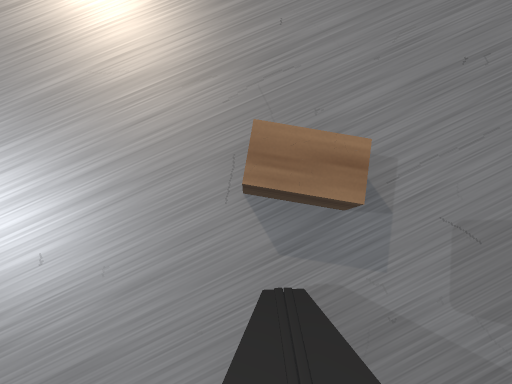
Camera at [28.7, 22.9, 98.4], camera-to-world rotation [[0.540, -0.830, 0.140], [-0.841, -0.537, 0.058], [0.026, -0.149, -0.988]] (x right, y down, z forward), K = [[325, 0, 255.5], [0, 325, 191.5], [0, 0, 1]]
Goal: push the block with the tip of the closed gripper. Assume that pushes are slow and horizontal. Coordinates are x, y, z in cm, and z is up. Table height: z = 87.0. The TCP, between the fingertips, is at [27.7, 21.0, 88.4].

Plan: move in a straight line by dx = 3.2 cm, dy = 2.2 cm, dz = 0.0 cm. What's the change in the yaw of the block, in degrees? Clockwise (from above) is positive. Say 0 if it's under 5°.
20

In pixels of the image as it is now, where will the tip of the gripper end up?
[276, 175]

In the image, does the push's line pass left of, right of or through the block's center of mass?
Left of it
